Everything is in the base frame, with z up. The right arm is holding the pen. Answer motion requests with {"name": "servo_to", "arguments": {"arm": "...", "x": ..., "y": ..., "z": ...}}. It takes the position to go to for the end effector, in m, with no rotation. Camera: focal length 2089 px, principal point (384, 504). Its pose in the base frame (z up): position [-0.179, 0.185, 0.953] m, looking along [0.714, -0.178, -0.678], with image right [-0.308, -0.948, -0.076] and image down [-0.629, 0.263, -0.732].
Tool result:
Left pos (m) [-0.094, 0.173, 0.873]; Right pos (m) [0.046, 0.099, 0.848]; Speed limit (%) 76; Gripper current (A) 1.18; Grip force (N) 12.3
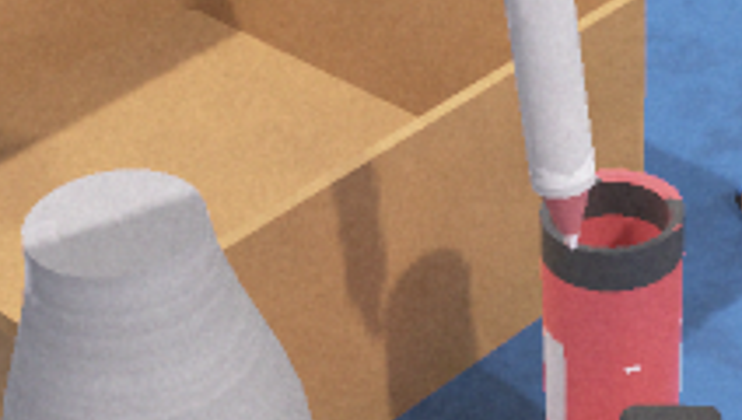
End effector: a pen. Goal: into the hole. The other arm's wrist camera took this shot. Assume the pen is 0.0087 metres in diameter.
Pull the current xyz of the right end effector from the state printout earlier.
[0.046, 0.099, 0.848]
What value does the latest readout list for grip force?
12.3 N
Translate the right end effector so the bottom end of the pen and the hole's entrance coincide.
{"name": "servo_to", "arguments": {"arm": "right", "x": 0.055, "y": 0.090, "z": 0.846}}
